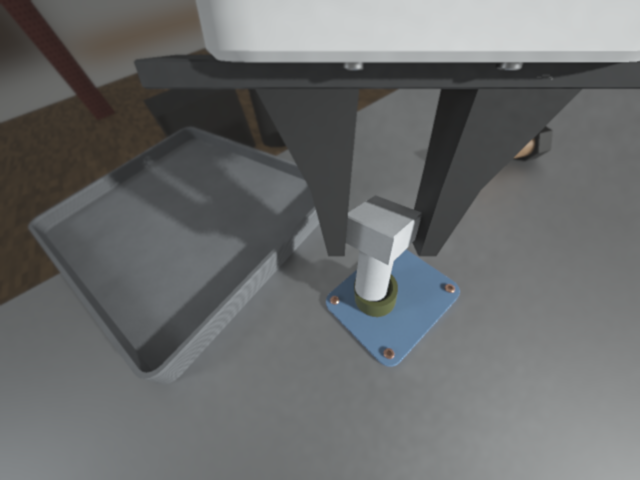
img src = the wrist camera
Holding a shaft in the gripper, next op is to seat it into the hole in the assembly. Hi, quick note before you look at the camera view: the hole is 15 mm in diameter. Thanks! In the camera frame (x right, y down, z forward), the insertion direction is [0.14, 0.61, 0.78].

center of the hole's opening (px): [375, 286]
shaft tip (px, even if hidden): [370, 291]
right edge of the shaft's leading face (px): [381, 292]
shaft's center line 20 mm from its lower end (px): [375, 260]
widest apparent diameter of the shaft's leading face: 23 px
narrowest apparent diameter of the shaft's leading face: 16 px
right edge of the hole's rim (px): [391, 287]
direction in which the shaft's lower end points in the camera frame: [0.00, 0.79, 0.61]
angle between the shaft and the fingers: 0.0°
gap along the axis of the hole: 2.6 mm
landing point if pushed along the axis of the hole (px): [370, 293]

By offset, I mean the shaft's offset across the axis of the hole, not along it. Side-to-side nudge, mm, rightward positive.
2.6 mm

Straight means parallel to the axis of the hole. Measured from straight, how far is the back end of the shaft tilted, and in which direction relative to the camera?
15.0°, away from the camera

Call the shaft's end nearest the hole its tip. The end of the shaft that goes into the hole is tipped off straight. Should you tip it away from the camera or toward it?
away

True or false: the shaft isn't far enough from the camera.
True
